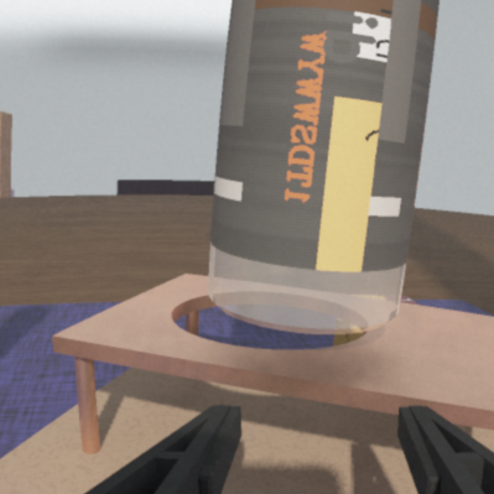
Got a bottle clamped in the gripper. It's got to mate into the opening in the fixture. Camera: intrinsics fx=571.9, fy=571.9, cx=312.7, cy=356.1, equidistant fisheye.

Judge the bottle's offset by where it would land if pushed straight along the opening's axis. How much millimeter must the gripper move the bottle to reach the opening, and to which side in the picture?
8.5 mm to the left

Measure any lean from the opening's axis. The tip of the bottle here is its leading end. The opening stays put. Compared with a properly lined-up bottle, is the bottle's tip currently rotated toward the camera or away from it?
The tip is rotated 2° away from the camera.

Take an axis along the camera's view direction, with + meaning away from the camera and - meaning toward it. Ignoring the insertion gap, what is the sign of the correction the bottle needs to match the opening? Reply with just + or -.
+
